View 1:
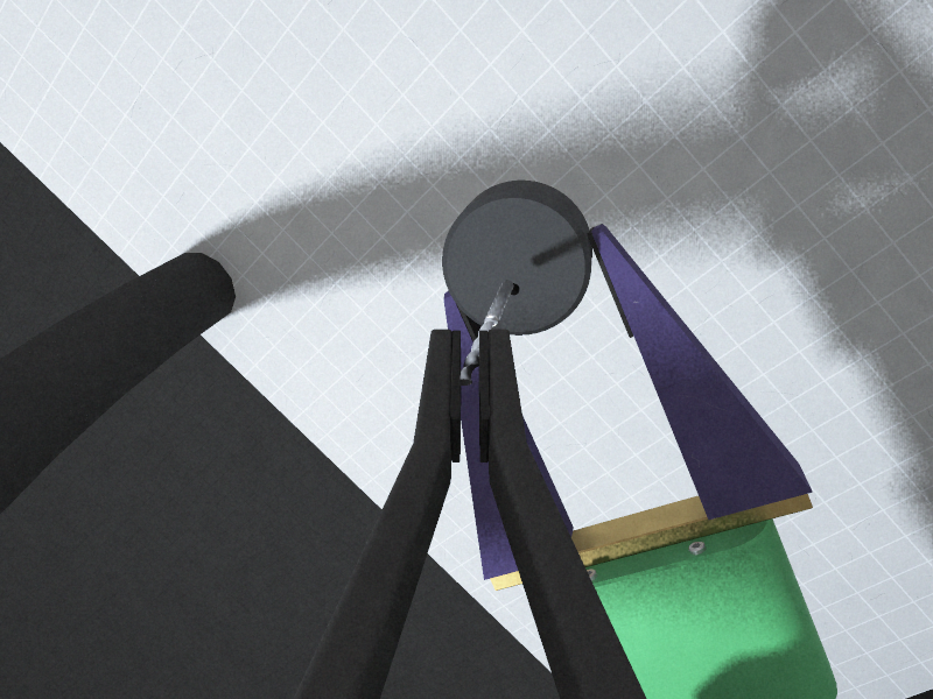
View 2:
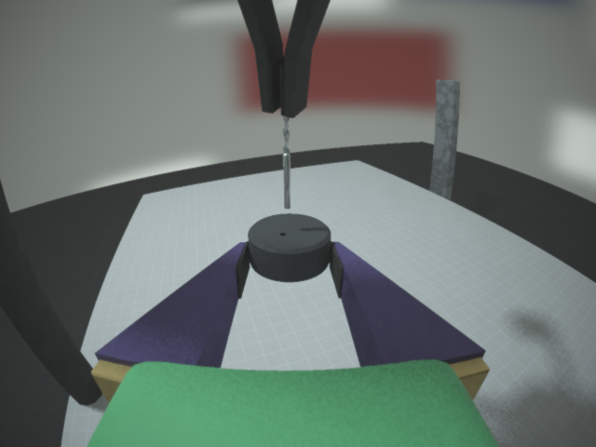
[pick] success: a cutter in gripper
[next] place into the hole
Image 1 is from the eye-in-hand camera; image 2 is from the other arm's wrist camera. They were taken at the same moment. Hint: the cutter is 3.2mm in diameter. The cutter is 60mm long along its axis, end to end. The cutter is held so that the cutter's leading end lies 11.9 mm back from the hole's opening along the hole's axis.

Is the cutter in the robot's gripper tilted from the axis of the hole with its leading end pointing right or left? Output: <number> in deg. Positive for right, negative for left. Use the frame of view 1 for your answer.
+1
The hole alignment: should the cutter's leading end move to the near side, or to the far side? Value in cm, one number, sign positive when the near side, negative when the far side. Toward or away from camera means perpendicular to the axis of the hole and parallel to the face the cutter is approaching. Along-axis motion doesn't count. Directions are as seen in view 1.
-0.47
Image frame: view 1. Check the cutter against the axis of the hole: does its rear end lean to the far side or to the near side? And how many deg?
0°
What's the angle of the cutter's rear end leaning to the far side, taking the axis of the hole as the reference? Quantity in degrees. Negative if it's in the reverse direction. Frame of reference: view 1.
0
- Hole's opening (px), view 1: [513, 289]
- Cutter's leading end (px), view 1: [507, 285]
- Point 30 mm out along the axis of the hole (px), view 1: [498, 327]
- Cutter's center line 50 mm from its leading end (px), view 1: [473, 361]
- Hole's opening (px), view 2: [283, 234]
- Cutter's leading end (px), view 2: [287, 208]
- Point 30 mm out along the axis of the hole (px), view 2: [282, 175]
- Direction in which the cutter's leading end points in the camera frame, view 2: [0.00, 0.90, 0.43]
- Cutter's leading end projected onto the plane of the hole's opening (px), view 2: [287, 229]
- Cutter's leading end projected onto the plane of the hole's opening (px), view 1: [513, 272]
